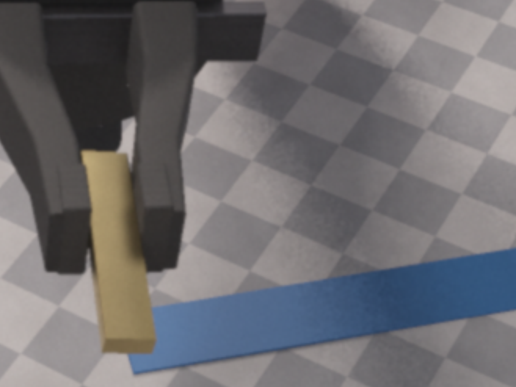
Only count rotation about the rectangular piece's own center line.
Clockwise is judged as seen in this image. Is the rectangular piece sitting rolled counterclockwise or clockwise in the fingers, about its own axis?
Clockwise

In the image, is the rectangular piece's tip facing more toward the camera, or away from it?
Toward

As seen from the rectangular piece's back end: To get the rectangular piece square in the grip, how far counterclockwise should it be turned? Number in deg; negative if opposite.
-5.1

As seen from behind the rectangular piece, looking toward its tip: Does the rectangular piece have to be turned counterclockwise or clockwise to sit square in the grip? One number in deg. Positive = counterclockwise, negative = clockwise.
-5.1
